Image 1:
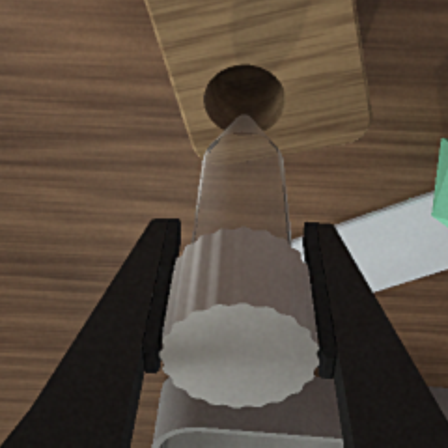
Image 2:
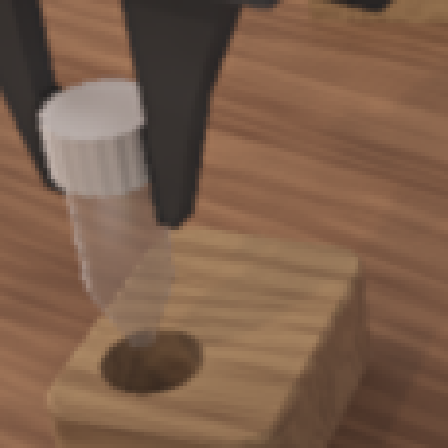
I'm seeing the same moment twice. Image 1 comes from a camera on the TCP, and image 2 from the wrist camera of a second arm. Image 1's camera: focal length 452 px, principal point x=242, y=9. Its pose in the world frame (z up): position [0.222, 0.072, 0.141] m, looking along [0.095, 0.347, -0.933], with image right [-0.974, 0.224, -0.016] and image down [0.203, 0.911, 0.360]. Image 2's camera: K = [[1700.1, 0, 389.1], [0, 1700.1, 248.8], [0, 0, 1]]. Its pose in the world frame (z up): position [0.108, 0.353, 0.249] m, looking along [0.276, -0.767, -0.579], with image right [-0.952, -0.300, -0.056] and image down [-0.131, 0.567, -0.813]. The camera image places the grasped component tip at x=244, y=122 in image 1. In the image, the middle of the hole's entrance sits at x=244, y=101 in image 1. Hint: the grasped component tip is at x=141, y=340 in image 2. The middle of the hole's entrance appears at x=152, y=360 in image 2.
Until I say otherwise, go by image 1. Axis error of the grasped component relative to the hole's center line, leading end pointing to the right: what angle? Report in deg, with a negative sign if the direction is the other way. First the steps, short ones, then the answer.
Leading end at x=244, y=122
50 mm back along its center line: x=239, y=355
If it were straight, that would be at x=239, y=354
The difference has a component of 0.4 px to the right
At about 7.83 px/mm, that's 0.4 / 7.83 = 0.1 mm
Its tail end leans asin(0.1 / 50) = 0° that way
=> 0

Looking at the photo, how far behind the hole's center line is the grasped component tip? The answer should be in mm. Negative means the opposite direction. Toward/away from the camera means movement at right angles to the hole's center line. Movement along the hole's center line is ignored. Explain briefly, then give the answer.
Image 1: leading end at x=244, y=122, hole at x=244, y=101
Image 2: leading end at x=141, y=340, hole at x=152, y=360
Let g be the gap along the axis, d the offset away from image 1's camera, and s the offset to the right in image 1
s ≈ -0.1 mm
In image 1 it looks 4.8 mm out along the axis: 0.54 g + 0.84 d = 4.8
In image 2 it looks 4.0 mm out along the axis: 0.79 g - 0.44 d - 0.43 s = 4.0
Solving: g = 6.0 mm, d = 1.8 mm
=> 1.8

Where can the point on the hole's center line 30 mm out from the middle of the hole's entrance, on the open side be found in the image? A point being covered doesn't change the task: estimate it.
x=242, y=192

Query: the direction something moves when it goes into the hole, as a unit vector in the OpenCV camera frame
[0.02, -0.36, 0.93]

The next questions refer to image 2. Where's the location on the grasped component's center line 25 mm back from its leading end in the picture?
x=122, y=231

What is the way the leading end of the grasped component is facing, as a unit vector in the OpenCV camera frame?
[0.06, 0.81, 0.58]

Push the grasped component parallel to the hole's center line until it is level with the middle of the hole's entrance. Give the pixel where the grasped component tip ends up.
x=146, y=365

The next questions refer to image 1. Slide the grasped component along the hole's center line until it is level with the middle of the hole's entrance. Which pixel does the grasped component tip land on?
x=244, y=107

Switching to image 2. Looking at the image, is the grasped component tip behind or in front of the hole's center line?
In front
